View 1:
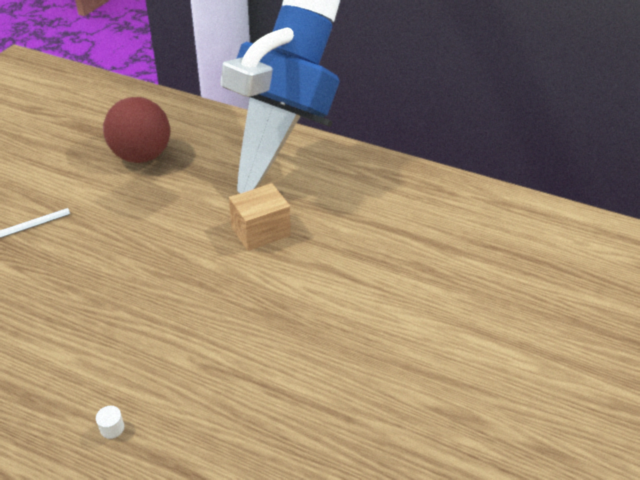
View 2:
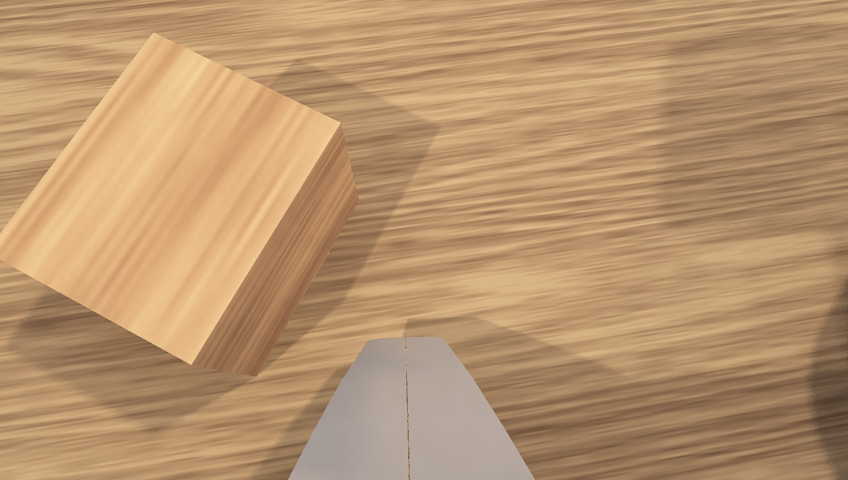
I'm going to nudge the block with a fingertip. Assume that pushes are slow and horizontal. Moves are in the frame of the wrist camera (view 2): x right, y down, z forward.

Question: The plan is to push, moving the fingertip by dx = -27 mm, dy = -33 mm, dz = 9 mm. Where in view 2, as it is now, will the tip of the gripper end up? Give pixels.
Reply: [287, 190]

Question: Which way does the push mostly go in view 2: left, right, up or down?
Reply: up

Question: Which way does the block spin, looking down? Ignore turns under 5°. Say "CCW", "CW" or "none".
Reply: CCW
